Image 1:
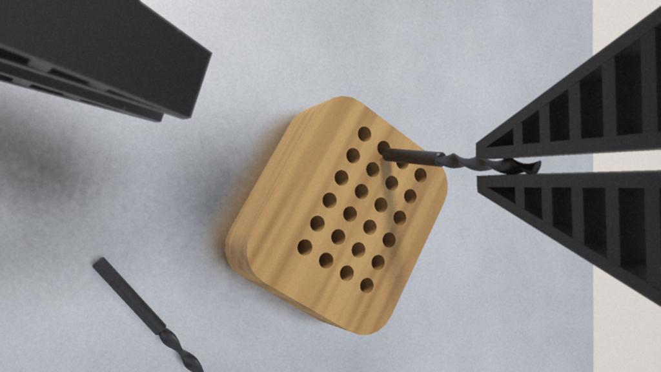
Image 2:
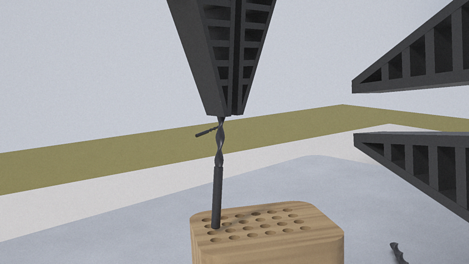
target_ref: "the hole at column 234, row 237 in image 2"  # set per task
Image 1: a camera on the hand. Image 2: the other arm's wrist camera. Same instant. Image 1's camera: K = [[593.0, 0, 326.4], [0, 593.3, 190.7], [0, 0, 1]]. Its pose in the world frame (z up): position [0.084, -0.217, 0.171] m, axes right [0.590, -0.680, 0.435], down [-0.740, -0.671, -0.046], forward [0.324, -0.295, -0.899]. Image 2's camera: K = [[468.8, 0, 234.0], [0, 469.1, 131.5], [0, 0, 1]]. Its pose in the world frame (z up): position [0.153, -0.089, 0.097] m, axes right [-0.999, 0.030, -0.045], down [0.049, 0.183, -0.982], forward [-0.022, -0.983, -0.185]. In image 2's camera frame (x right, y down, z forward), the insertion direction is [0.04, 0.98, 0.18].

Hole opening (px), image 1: (353, 155)
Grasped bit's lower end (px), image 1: (387, 154)
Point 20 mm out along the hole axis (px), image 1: (390, 147)
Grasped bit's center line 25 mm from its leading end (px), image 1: (439, 159)
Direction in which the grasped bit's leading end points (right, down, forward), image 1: [-0.45, -0.10, 0.89]
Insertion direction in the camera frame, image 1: [-0.44, 0.05, 0.90]
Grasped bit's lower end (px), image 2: (215, 228)
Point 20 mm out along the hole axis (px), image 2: (231, 189)
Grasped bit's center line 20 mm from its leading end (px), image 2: (217, 180)
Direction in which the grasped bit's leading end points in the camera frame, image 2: [-0.05, 1.00, 0.07]
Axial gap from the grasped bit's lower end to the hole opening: 1 mm
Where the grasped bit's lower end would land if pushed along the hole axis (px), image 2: (215, 231)
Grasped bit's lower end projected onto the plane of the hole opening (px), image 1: (384, 155)
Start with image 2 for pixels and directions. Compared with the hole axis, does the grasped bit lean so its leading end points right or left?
Left
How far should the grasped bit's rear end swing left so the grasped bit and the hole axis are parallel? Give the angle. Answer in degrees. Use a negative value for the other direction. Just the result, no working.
6
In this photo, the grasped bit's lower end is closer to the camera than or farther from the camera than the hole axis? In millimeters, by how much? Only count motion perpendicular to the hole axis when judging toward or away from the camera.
8 mm farther
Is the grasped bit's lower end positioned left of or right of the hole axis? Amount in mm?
7 mm left
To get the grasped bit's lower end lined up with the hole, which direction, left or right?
Right
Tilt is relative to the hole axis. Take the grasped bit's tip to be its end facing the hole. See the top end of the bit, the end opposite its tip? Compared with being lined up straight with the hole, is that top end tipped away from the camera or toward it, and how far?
Away from the camera, 6 degrees.
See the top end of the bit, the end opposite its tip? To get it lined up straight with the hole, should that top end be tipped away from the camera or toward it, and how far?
Toward the camera, 6 degrees.
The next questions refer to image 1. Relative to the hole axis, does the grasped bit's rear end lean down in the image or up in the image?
Down
